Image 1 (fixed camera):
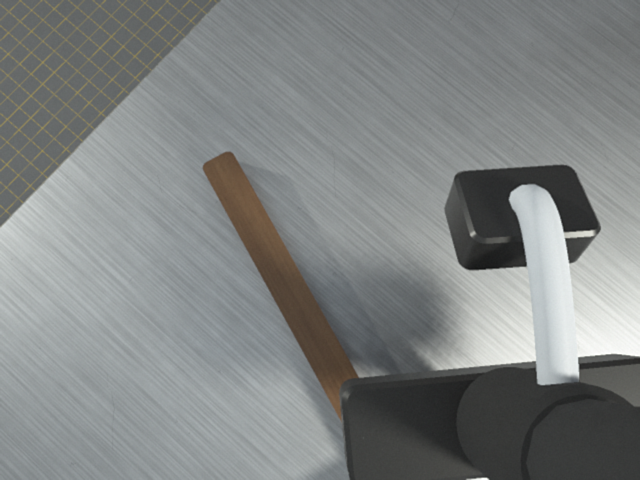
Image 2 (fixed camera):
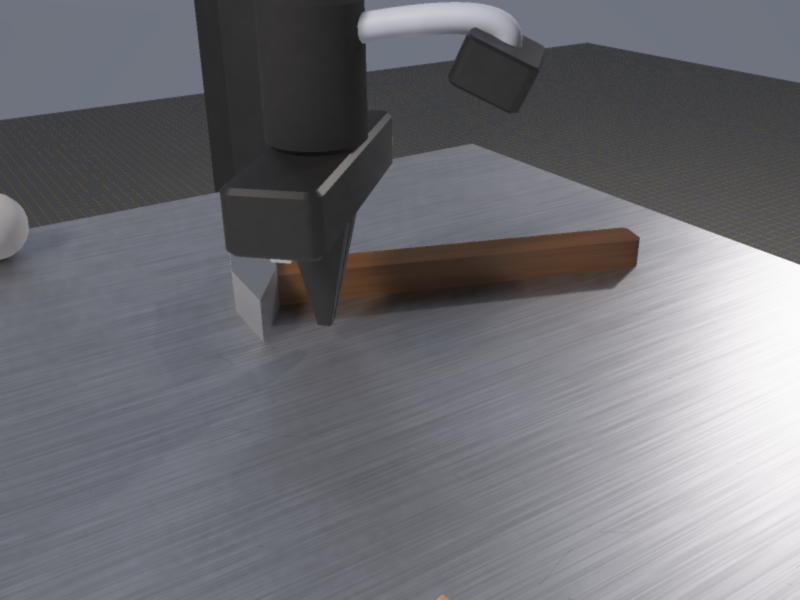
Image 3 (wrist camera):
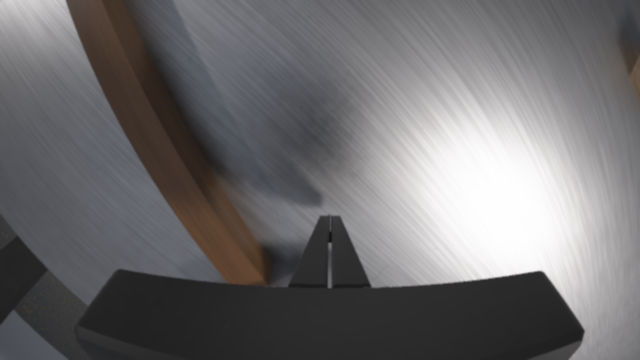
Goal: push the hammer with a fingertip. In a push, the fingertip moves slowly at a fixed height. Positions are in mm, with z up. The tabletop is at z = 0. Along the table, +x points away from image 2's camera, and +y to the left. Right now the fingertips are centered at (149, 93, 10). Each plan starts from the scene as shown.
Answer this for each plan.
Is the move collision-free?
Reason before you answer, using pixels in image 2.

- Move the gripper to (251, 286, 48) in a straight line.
Path of the gripper's tip: (326, 322) to (34, 200)
Height above the table: 10 mm to 48 mm
After 31 mm, a finger hits the hammer at (265, 289).
Answer: No.

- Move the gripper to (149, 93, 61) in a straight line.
Path of the gripper's tip: (326, 322) to (322, 236)
Height above the table: 10 mm to 61 mm
Nothing is in the way.
Answer: Yes.

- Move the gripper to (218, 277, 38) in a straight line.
Path of the gripper's tip: (326, 322) to (33, 232)
Height above the table: 10 mm to 38 mm
After 30 mm, a finger hits the hammer at (263, 292).
Answer: No.

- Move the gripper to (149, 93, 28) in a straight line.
Path of the gripper's tip: (326, 322) to (325, 293)
Height above the table: 10 mm to 28 mm
Nothing is in the way.
Answer: Yes.

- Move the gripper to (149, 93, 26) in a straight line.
Path of the gripper's tip: (326, 322) to (325, 296)
Height above the table: 10 mm to 26 mm
Nothing is in the way.
Answer: Yes.
